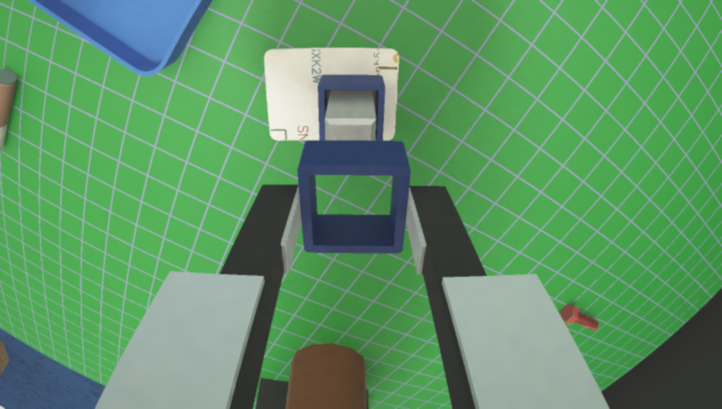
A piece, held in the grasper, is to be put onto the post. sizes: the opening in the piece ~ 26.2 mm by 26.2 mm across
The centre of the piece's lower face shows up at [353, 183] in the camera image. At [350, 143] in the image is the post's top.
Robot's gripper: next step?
It's lined up and straight, so slide it straight on.
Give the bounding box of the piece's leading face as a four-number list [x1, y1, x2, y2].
[304, 139, 404, 221]
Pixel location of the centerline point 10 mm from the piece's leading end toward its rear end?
[353, 199]
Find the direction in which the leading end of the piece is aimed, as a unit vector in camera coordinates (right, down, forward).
[-0.01, -0.56, 0.83]
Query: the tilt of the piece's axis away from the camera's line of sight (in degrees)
31
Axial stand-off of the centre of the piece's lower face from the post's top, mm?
33 mm
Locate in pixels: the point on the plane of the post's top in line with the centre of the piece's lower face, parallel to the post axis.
[354, 143]
